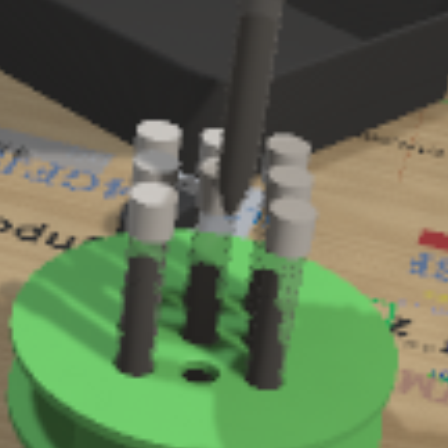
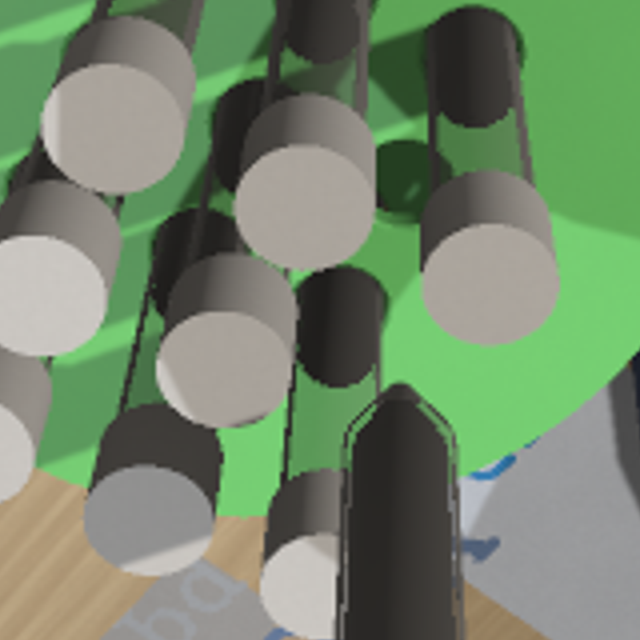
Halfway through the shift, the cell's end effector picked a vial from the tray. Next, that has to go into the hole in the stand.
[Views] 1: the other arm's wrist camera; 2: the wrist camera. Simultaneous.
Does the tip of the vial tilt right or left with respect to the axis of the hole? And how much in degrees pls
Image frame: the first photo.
0°
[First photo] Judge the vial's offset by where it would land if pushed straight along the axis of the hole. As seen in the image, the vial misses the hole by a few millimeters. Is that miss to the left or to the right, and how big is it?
To the right, 1 mm
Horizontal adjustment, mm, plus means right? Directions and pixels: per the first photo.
-1 mm
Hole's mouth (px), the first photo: (199,370)
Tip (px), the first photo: (228,216)
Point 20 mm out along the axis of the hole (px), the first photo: (210,295)
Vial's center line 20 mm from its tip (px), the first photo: (241,129)
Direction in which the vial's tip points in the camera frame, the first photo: [-0.11, 0.80, 0.59]
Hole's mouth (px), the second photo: (403,185)
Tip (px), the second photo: (400,393)
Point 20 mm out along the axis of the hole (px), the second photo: (404,290)
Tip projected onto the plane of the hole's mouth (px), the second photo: (400,167)
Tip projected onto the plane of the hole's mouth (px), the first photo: (205,368)
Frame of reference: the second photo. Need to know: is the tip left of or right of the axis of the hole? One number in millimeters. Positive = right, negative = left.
0
